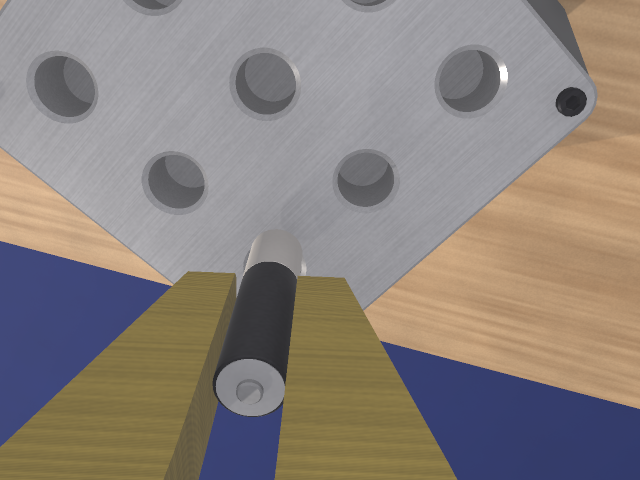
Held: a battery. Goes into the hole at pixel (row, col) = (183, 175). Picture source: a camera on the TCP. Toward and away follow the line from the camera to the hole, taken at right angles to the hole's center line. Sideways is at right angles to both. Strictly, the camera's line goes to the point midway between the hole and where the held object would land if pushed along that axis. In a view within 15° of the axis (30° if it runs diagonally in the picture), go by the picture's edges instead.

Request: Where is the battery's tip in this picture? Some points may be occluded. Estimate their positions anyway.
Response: (276, 252)
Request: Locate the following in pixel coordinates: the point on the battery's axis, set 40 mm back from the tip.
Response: (253, 370)
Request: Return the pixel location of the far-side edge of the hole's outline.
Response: (165, 207)
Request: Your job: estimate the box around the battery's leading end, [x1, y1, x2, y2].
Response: [252, 229, 301, 273]
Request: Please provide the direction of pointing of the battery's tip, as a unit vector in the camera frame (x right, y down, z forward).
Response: [0.01, -0.40, 0.91]
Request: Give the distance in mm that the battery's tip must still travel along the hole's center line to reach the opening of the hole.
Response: 5 mm
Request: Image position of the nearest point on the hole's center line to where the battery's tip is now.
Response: (169, 191)
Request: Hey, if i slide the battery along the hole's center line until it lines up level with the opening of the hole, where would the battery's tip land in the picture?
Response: (278, 242)
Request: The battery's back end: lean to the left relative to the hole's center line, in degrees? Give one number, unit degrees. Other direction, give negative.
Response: 0
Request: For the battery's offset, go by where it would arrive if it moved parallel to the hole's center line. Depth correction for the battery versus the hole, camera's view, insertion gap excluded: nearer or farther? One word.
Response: nearer
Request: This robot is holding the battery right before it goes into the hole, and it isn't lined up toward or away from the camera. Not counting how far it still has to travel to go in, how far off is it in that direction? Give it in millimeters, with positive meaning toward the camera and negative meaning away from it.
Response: -3 mm
